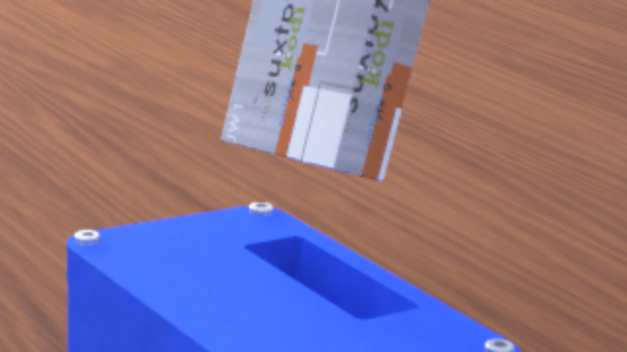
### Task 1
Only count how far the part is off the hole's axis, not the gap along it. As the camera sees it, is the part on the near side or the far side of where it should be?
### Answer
the far side
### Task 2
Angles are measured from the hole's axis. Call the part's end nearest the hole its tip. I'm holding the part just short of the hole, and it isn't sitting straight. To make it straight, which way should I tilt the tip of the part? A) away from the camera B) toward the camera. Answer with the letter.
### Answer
A
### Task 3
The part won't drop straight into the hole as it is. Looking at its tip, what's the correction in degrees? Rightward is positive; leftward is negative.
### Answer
+9°
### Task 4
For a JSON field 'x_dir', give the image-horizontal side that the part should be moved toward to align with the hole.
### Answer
right
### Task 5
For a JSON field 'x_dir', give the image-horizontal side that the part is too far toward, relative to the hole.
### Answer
left
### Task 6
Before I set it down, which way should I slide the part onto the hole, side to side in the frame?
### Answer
Right
